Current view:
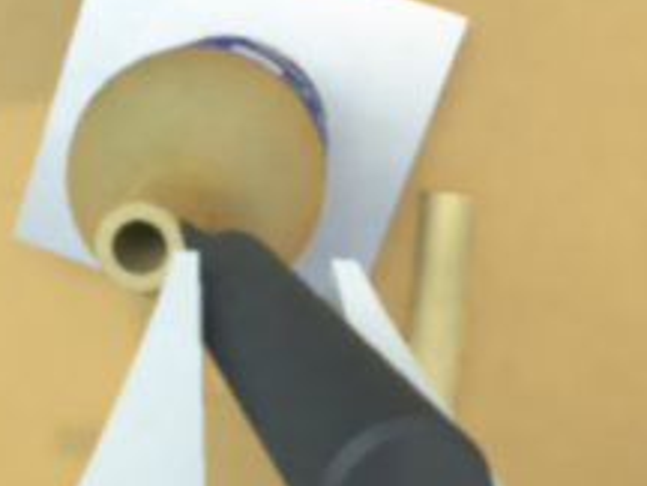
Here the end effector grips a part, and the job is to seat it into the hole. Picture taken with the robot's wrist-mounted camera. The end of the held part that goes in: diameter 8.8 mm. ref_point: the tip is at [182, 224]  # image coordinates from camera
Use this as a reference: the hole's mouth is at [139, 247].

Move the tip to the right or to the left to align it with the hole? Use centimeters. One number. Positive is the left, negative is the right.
0.81
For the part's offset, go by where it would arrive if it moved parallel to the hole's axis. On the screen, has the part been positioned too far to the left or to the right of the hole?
It has been positioned too far to the right.
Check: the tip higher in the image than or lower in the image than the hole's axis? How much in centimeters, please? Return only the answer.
0.50 cm higher
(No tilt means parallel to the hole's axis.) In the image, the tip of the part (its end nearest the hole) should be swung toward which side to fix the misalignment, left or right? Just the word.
right
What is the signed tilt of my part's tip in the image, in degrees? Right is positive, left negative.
-19°
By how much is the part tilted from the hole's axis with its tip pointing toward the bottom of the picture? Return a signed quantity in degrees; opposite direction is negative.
-1
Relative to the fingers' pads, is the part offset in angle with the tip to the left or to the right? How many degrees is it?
10° left
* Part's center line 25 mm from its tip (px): [213, 262]
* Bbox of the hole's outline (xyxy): [111, 219, 167, 275]
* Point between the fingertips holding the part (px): [258, 294]
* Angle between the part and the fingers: 28°
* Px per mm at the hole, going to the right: 5.5
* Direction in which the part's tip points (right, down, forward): [-0.15, -0.17, 0.97]
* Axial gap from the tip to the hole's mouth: 0.21 cm
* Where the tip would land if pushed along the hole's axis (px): [184, 221]
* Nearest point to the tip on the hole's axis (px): [137, 250]
